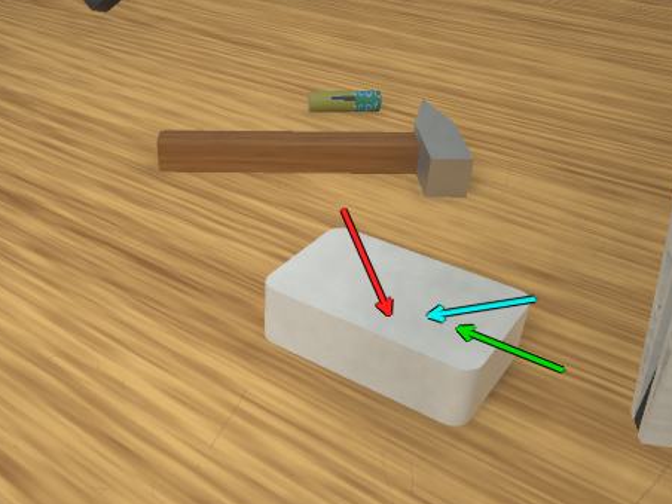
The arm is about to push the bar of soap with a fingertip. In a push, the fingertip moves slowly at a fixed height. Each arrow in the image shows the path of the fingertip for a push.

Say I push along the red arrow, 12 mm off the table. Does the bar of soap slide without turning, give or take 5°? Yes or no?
No
